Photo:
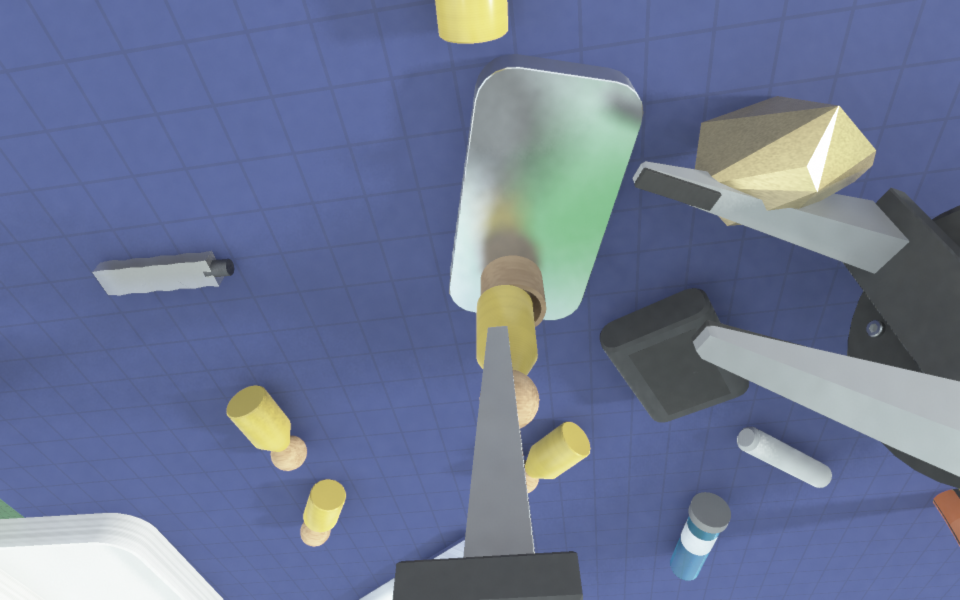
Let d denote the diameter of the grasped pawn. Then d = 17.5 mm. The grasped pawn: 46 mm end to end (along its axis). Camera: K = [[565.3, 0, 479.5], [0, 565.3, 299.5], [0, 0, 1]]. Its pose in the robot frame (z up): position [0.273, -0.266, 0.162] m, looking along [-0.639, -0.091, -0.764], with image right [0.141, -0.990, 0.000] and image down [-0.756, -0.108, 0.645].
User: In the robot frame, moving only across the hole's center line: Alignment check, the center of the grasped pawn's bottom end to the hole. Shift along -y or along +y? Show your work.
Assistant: Move right ≈ 2.7 mm, along [0.22, -0.98, 0.00]
Move to the far side ≈ 2.2 mm, along [-0.98, -0.22, 0.00]
y: 2.7 × -0.98 + 2.2 × -0.22 = -3.1 mm
=> -y

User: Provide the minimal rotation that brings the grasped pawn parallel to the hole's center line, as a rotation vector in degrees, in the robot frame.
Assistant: [0, 0, 0]

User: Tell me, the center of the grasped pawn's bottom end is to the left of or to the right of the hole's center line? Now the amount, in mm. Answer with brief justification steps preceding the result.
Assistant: Leading end at (504, 305), hole at (513, 310)
Gap along the axis ≈ 0.2 mm
Pushed straight in, it lands at (504, 305)
Its miss has a component of 8.6 px left
Scale that way ≈ 3.17 px/mm
Offset = 8.6 / 3.17 = 2.7 mm
=> Left, 2.7 mm

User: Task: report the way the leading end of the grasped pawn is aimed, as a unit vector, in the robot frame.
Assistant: [0.00, 0.00, -1.00]

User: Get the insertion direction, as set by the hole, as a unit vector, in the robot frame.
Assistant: [0.00, 0.00, -1.00]

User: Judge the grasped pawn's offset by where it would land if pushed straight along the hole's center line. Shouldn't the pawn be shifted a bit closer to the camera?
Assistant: No

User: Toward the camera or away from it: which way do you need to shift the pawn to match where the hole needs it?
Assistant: Away
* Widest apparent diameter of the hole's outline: 56 px
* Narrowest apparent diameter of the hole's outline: 42 px
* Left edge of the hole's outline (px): (485, 311)
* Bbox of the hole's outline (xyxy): [485, 288, 541, 330]
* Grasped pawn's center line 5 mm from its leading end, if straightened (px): (505, 316)
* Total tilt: 0 degrees
